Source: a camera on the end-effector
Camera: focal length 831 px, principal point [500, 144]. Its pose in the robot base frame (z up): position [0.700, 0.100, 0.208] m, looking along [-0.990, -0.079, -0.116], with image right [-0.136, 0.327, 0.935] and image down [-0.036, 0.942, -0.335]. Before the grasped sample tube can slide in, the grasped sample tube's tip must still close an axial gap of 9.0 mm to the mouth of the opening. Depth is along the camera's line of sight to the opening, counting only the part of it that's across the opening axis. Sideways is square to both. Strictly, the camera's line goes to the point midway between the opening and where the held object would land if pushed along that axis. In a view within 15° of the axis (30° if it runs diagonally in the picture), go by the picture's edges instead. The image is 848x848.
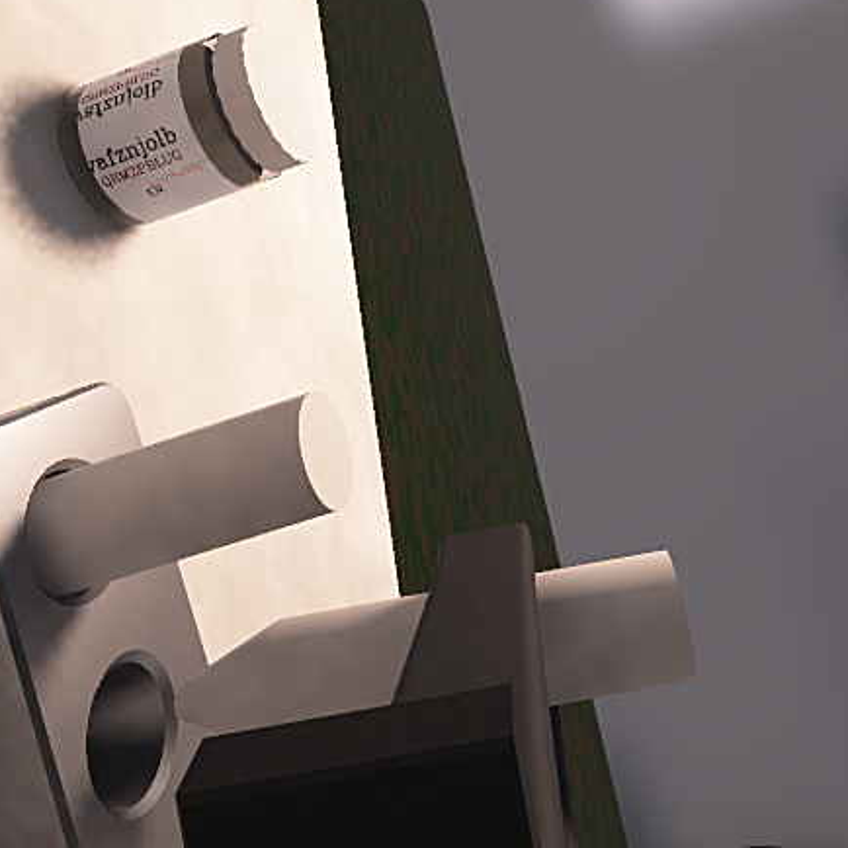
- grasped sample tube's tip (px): [180, 701]
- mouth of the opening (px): [135, 730]
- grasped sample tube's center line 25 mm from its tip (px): [311, 678]
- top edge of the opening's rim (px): [133, 659]
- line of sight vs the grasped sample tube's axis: 67°
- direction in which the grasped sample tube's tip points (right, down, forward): [-0.98, 0.18, 0.00]
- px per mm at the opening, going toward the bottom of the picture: 6.3
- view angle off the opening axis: 54°
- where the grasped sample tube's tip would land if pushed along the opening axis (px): [137, 714]
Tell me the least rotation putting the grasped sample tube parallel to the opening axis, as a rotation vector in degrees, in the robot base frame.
[9, 7, 0]
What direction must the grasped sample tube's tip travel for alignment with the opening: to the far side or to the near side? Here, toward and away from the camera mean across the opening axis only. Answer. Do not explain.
near side
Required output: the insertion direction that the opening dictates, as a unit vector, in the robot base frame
[0.00, 0.00, -1.00]
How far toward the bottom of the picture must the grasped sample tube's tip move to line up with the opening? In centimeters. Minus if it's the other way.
0.25
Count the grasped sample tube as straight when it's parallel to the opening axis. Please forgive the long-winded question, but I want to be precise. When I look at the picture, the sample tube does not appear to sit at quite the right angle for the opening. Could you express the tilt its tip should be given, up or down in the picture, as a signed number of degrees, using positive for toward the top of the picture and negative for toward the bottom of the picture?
-5°
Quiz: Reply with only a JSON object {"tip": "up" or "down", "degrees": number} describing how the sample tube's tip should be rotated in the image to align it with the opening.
{"tip": "down", "degrees": 5}
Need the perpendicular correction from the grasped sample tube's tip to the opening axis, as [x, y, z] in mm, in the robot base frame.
[1.8, 1.9, 0.0]
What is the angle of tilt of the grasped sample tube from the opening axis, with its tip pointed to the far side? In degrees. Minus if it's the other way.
-10
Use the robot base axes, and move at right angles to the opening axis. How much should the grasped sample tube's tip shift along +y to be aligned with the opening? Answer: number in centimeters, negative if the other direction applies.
0.19
